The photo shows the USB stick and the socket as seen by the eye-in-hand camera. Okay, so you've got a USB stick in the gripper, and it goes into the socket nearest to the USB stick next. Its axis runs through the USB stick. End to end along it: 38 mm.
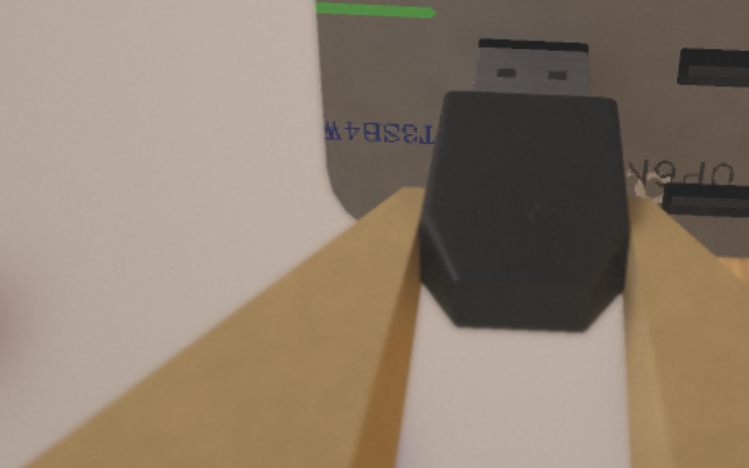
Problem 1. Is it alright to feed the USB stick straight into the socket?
Yes. It's lined up and straight, so push it straight in.
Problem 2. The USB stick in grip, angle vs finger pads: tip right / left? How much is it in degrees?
0.0°
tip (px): (532,66)
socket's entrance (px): (533,59)
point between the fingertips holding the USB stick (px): (525,214)
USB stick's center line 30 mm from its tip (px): (524,242)
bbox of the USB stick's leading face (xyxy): [477, 46, 588, 86]
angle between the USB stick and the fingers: 0.0°
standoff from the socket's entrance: 1 mm
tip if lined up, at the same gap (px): (532,65)
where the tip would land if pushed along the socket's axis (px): (532,60)
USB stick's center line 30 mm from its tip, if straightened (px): (524,242)
